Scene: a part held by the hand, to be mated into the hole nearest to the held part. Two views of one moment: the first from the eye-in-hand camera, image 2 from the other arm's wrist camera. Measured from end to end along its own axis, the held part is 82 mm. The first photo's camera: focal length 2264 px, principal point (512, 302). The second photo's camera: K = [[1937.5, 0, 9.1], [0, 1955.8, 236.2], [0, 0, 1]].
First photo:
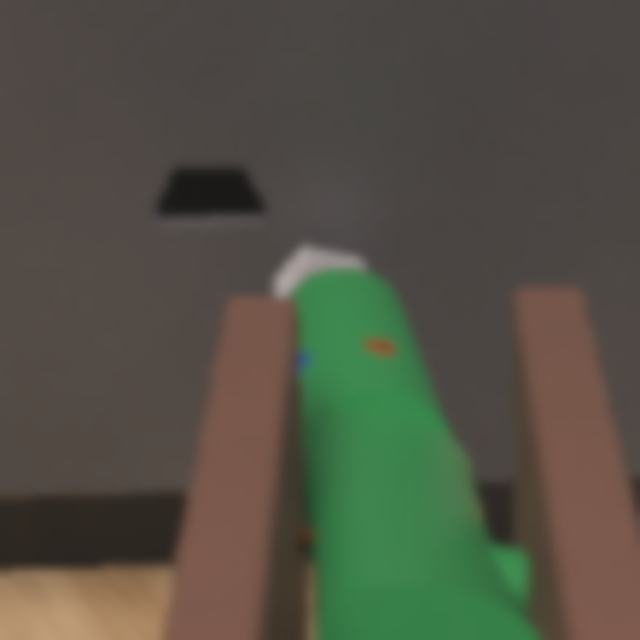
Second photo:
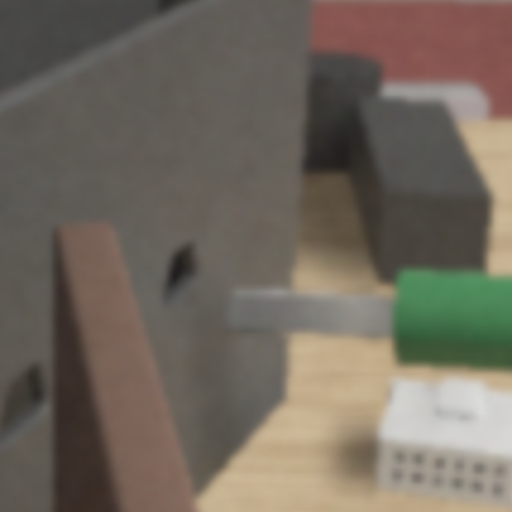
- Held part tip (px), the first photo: (327, 273)
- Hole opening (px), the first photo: (209, 195)
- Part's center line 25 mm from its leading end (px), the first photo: (349, 351)
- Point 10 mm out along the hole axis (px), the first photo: (201, 230)
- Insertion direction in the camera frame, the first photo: [-0.05, -0.34, 0.94]
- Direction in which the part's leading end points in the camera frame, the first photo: [-0.14, -0.25, 0.96]
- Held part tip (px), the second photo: (235, 308)
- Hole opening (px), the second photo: (181, 272)
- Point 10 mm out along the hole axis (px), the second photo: (278, 288)
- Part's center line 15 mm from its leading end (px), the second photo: (380, 317)
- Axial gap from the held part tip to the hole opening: 2 mm
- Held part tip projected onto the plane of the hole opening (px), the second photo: (213, 305)
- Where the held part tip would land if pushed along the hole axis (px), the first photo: (328, 264)

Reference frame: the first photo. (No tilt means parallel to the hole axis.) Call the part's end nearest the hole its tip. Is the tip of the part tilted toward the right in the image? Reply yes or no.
no

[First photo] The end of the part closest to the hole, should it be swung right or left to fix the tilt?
It should be swung right.

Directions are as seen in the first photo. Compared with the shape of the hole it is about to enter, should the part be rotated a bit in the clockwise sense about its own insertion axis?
No

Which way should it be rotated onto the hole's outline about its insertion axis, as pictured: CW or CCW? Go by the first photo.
CCW

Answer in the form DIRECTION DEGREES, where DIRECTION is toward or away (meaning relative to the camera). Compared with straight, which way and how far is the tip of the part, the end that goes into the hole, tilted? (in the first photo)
away 6

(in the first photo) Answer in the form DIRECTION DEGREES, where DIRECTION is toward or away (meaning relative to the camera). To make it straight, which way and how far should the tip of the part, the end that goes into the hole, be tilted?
toward 6

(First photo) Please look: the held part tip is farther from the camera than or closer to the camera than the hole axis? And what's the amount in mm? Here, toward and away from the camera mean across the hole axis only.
5 mm farther

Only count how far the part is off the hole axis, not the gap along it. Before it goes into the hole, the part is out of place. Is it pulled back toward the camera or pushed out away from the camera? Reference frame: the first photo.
Pushed out
